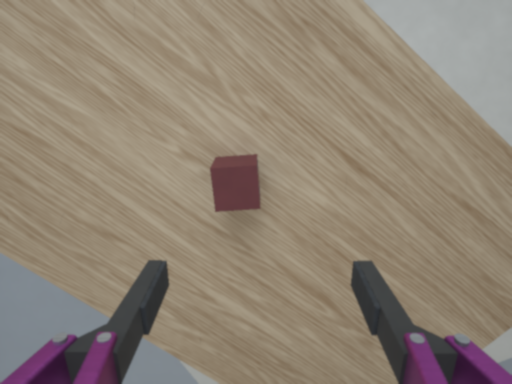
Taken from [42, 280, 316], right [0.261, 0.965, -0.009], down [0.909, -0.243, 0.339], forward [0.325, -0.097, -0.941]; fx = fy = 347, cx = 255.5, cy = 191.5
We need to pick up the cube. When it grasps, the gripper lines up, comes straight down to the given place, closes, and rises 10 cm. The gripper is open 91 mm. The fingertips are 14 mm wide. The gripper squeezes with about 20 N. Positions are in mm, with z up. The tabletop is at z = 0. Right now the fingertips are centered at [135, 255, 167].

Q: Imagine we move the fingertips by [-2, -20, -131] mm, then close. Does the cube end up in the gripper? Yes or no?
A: Yes
